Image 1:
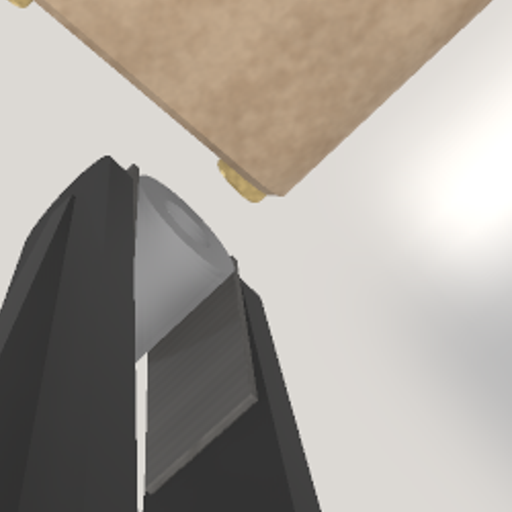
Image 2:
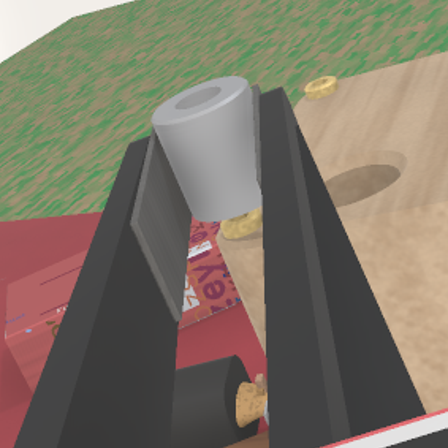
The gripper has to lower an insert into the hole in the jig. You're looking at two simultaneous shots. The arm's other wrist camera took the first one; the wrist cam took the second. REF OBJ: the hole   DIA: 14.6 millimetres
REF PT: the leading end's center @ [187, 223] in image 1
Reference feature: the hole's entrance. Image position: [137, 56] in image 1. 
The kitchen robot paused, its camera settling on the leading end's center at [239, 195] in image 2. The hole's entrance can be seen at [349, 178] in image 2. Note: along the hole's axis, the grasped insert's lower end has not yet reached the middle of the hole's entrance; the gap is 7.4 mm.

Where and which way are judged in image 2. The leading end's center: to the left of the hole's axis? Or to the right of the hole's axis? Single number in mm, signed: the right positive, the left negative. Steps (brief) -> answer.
Leading end at [239, 195], hole at [349, 178]
Gap along the axis ≈ 7.4 mm
Pushed straight in, it lands at [257, 240]
Its miss has a component of 107.9 px to the left
Scale that way ≈ 6.89 px/mm
Offset = 107.9 / 6.89 = 15.7 mm
Answer: -15.7
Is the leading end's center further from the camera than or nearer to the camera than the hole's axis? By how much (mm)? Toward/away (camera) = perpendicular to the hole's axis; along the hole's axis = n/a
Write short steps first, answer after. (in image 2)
Image 2: leading end at [239, 195], hole at [349, 178]
Image 1: leading end at [187, 223], hole at [137, 56]
Let g be the gap along the axis, d the offset away from image 2's camera, and s the offset to the right in image 2
s ≈ -15.7 mm
In image 2 it looks 3.1 mm out along the axis: 0.92 g + 0.38 d + 0.02 s = 3.1
In image 1 it looks 8.6 mm out along the axis: 0.99 g - 0.16 d + 0.01 s = 8.6
Solving: g = 7.4 mm, d = -8.9 mm
Answer: nearer, 8.9 mm
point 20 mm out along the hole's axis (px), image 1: [13, 182]
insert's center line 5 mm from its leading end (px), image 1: [154, 255]
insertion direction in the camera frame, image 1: [0.69, -0.67, -0.27]
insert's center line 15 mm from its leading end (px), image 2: [198, 100]
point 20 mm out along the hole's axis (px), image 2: [303, 57]
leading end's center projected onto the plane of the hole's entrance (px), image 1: [237, 175]
